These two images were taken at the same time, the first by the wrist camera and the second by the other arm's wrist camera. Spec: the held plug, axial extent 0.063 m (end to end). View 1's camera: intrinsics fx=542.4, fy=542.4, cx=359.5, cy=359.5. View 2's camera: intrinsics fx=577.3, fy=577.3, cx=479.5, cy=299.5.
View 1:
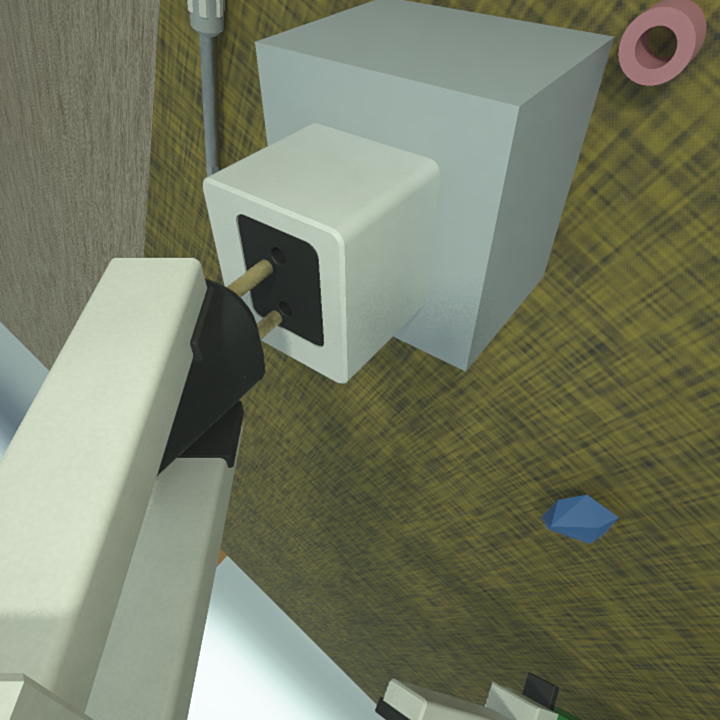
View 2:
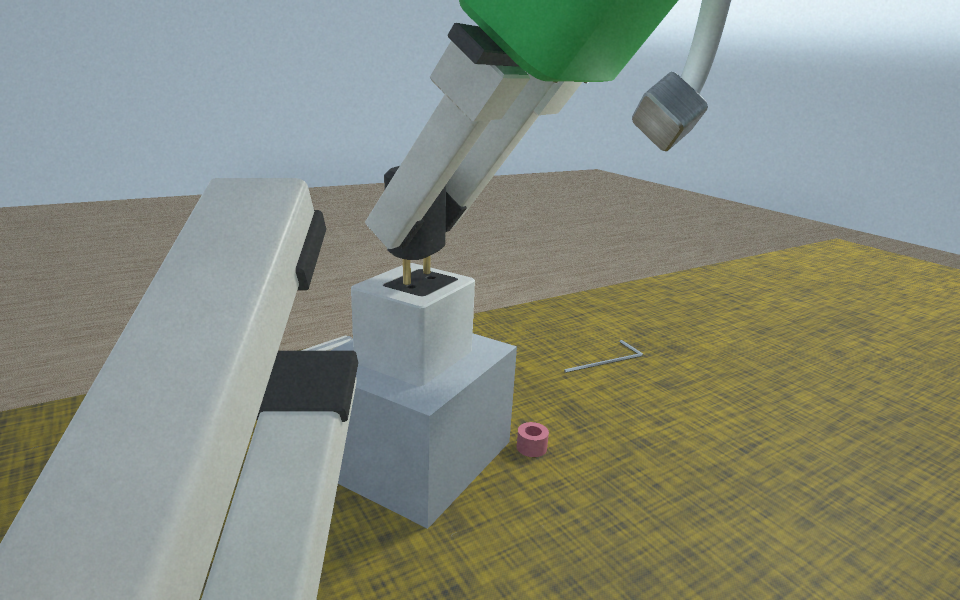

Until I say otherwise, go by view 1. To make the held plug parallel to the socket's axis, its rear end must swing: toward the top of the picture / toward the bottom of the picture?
Up

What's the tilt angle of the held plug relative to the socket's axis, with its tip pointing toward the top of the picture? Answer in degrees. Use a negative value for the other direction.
2

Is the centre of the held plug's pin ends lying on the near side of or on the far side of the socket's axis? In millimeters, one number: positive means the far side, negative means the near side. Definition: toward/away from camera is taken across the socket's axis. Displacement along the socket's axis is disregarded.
2

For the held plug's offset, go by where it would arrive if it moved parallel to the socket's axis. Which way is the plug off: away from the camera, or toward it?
away

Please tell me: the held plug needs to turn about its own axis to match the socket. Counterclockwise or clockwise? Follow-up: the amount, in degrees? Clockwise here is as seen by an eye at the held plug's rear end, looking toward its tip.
0°

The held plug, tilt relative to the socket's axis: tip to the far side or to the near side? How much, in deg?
Near side, 2°

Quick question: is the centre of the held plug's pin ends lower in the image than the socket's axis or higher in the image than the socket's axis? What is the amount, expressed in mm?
0 mm
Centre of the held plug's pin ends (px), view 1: (273, 291)
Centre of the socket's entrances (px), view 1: (281, 284)
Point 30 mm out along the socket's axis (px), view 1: (203, 341)
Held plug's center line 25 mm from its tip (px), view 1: (210, 342)
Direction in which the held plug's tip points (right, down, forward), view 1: [0.58, -0.61, 0.53]
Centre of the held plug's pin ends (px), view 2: (417, 278)
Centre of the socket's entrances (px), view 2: (421, 281)
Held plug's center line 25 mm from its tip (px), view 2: (416, 236)
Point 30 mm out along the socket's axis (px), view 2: (421, 231)
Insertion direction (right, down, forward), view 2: [-0.05, 0.93, 0.37]
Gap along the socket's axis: 2 mm
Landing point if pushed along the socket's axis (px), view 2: (417, 282)
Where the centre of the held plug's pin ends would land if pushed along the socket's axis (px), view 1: (278, 287)

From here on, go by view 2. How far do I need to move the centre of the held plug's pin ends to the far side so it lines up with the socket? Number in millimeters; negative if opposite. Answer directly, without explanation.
1

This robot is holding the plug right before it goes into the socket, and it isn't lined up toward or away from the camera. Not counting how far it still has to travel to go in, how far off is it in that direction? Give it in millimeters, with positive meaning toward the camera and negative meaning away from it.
+1 mm

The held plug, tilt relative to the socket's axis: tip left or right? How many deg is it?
Right, 1°
